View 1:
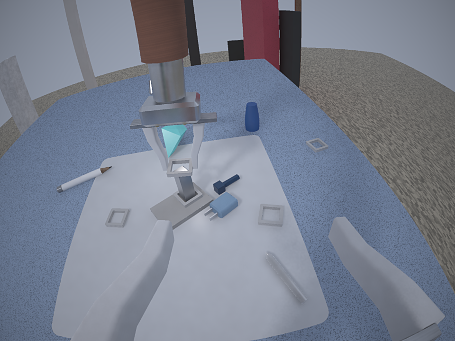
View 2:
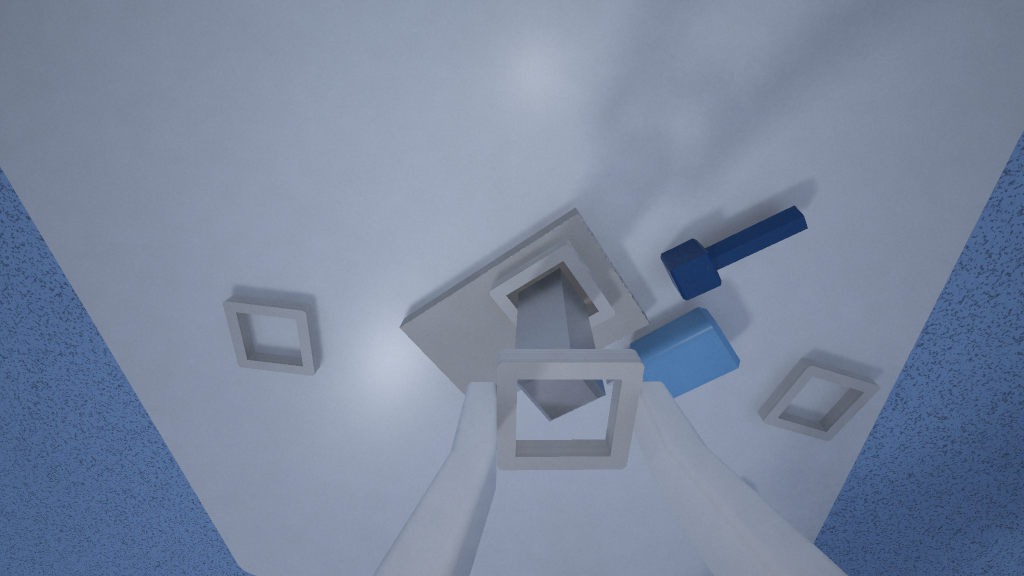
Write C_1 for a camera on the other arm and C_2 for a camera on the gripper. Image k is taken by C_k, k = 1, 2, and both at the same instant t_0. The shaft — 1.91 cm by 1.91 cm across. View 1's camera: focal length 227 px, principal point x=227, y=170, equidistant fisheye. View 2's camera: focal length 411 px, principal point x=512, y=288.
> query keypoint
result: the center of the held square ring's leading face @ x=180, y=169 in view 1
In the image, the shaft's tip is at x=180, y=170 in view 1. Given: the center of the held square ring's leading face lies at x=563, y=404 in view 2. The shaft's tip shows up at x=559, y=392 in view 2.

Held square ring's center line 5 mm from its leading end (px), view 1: x=180, y=166
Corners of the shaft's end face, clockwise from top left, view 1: x=173, y=170, x=182, y=165, x=187, y=170, x=179, y=175
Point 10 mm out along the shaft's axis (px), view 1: x=179, y=165
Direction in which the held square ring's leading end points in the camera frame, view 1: [0.02, 0.79, 0.61]
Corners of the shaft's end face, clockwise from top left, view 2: x=522, y=386, x=568, y=362, x=597, y=398, x=551, y=419
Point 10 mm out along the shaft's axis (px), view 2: x=562, y=418
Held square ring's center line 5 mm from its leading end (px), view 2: x=565, y=417
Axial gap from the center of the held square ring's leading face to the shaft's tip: 3.6 mm
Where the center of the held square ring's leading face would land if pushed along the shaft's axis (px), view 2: x=562, y=395
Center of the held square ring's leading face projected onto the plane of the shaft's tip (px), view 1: x=181, y=170
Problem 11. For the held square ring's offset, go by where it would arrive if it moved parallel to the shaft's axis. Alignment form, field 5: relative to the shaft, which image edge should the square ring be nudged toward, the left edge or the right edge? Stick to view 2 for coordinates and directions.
Left edge
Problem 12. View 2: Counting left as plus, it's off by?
-0.6 mm
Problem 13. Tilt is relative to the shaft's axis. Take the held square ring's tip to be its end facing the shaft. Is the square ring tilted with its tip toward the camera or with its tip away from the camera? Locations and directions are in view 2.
It's tilted 2° with its tip away from the camera.
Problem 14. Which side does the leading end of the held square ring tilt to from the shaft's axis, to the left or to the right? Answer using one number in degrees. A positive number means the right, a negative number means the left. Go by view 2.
-4
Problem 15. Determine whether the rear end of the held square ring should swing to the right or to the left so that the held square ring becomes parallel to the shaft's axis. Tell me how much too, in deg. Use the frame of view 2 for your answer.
4 deg left
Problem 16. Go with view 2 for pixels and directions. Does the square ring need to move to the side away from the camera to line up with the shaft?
No
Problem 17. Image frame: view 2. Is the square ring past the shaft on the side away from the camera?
Yes
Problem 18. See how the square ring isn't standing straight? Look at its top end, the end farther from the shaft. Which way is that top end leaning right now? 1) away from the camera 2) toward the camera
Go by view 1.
1
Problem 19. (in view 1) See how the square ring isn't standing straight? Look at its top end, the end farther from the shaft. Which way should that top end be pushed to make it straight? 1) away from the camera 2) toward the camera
2
